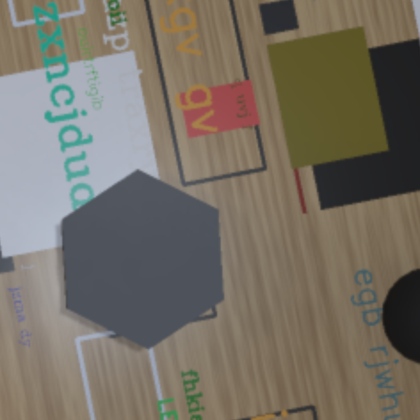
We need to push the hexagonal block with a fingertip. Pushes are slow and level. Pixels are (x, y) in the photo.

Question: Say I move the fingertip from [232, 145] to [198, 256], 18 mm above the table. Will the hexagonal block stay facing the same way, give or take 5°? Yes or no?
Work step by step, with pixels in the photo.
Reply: In the photo, it goes mostly down.
The center of mass is at [140, 260].
The push's line passes right of the center of mass.
Pushing down, right of the center of mass, turns it clockwise.
Answer: No
